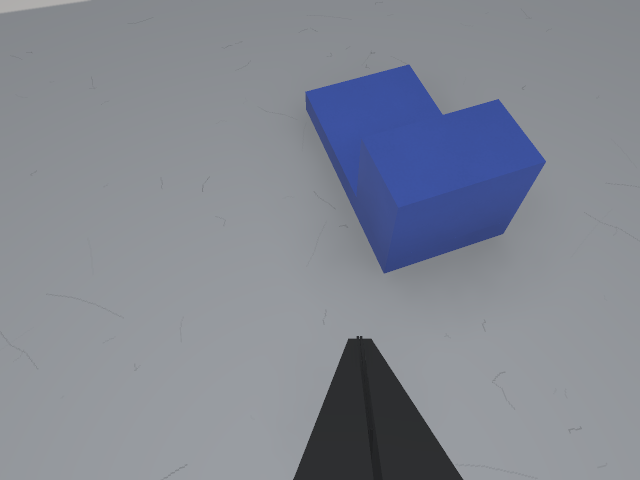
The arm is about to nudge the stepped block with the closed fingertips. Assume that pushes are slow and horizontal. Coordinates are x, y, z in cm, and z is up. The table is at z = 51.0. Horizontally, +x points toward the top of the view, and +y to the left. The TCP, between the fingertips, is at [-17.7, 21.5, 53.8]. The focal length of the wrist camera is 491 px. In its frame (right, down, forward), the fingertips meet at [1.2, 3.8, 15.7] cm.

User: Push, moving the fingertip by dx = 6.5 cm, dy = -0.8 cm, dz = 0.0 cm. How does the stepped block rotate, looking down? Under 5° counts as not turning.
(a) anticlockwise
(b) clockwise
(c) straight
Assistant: c

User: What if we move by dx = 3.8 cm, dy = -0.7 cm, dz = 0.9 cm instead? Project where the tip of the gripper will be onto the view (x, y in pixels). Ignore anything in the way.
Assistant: [377, 241]

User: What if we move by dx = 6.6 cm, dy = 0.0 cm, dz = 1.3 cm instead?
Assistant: [353, 169]

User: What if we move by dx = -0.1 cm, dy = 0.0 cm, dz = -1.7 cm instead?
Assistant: [356, 375]

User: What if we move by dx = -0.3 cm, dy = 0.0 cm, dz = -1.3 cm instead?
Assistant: [357, 376]
